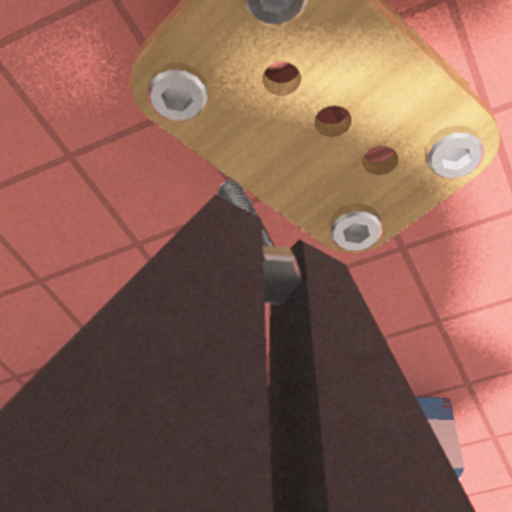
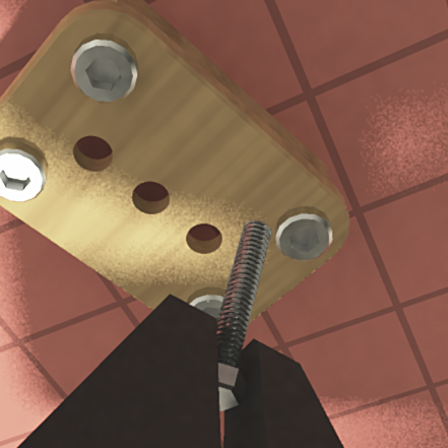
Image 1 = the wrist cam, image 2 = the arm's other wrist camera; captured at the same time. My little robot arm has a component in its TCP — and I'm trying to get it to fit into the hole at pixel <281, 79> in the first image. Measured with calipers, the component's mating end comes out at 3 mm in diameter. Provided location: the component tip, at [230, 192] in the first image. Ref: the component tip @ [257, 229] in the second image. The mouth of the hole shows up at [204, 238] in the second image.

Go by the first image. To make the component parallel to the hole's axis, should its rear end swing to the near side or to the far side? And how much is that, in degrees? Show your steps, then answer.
Tip at [230, 192]
10 mm back along its center line: [250, 232]
If it were straight, that would be at [227, 255]
The difference has a component of 19.4 px to the near side
At about 7.74 px/mm, that's 19.4 / 7.74 = 2.5 mm
Its rear end leans asin(2.5 / 10) = 14° that way, so its tip points to the far side
Answer: 14° to the far side

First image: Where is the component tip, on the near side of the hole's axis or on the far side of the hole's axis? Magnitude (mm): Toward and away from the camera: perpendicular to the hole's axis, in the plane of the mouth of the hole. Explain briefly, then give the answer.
The first image: tip at [230, 192], hole at [281, 79]
The second image: tip at [257, 229], hole at [204, 238]
Let g be the gap along the axis, d the offset away from the first image's camera, and s the offset to the right in the first image
s ≈ -5.4 mm
In the first image it looks 11.5 mm out along the axis: 0.51 g + 0.86 d + 0.05 s = 11.5
In the second image it looks -1.0 mm out along the axis: 0.57 g - 0.82 d + 0.01 s = -1.0
Solving: g = 9.7 mm, d = 7.9 mm
Answer: 7.9 mm to the far side

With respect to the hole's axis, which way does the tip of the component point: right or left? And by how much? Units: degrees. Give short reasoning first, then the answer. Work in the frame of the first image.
Tip at [230, 192]
10 mm back along its center line: [250, 232]
If it were straight, that would be at [227, 255]
The difference has a component of 22.8 px right
At about 10.36 px/mm, that's 22.8 / 10.36 = 2.2 mm
Its rear end leans asin(2.2 / 10) = 13° that way, so its tip points left
Answer: 13° left
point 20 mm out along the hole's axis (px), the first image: [285, 193]
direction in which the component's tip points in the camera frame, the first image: [-0.22, -0.46, 0.86]
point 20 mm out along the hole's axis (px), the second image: [202, 356]
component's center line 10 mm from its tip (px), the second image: [236, 308]
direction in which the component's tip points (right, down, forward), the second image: [0.23, -0.83, 0.52]
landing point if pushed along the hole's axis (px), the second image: [254, 178]
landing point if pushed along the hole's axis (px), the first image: [232, 139]

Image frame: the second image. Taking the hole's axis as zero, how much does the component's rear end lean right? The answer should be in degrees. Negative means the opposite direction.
-13

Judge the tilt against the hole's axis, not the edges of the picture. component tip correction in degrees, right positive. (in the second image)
-13
